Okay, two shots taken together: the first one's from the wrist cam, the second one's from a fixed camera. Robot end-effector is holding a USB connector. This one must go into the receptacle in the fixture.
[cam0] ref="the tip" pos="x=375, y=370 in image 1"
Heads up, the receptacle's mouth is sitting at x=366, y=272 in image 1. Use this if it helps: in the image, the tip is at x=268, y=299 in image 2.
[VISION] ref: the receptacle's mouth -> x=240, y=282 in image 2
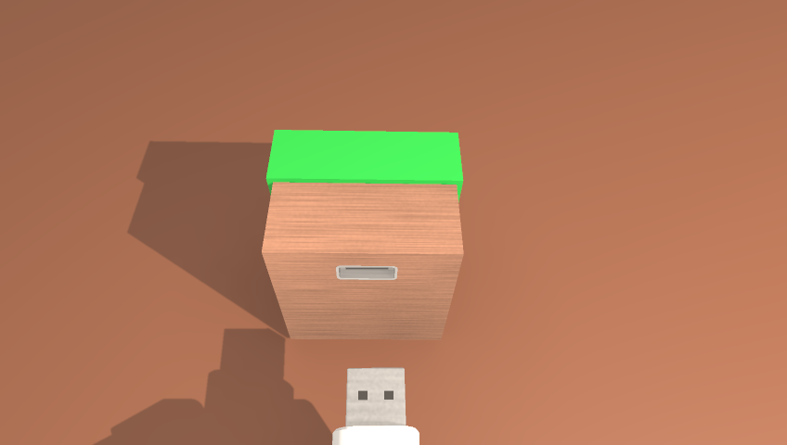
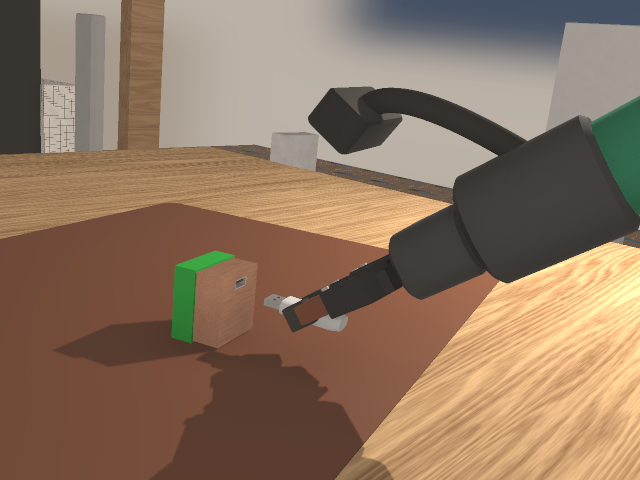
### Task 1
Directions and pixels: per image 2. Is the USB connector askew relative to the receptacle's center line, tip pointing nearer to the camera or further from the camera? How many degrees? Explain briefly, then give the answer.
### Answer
Tip at x=268, y=299
50 mm back along its center line: x=339, y=322
If it were straight, that would be at x=339, y=318
The difference has a component of 0.9 px further from the camera
At about 0.55 px/mm, that's 0.9 / 0.55 = 1.6 mm
Its tail end leans asin(1.6 / 50) = 2° that way, so its tip points nearer to the camera
Final answer: Nearer, 2 deg
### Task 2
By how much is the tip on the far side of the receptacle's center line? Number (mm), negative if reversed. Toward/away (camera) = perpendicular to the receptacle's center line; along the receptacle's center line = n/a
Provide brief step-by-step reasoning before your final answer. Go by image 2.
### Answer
Image 2: tip at x=268, y=299, receptacle at x=240, y=282
Image 1: tip at x=375, y=370, receptacle at x=366, y=272
Let g be the gap along the axis, d the offset away from image 2's camera, and s the offset downward in image 2
s ≈ 5.5 mm
In image 2 it looks 19.7 mm out along the axis: 0.88 g + 0.48 d = 19.7
In image 1 it looks 2.4 mm across the axis (right is positive): 0.94 d - 0.35 s = 2.4
Solving: g = 19.9 mm, d = 4.6 mm
Final answer: 4.6
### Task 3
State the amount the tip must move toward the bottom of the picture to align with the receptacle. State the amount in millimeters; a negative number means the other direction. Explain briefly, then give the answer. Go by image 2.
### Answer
Tip at x=268, y=299, receptacle at x=240, y=282
Gap along the axis ≈ 19.9 mm
Pushed straight in, it lands at x=241, y=292
Its miss has a component of 8.6 px toward the bottom of the picture
Scale that way ≈ 1.55 px/mm
Offset = 8.6 / 1.55 = 5.5 mm
Final answer: -5.5
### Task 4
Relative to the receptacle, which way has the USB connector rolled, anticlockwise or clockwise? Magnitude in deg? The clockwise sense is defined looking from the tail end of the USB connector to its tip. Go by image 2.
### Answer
0 deg
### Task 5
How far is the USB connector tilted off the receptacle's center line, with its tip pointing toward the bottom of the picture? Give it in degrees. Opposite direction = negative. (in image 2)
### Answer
-3
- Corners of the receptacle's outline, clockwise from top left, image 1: x=338, y=267, x=395, y=267, x=394, y=278, x=339, y=278
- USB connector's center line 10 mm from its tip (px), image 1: x=375, y=419
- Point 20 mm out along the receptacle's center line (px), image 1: x=364, y=359
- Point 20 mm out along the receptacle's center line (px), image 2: x=267, y=289
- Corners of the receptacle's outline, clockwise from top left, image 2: x=235, y=281, x=245, y=276, x=245, y=284, x=235, y=289
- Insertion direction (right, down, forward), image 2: [-0.90, -0.20, 0.39]
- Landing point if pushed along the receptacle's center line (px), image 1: x=376, y=287
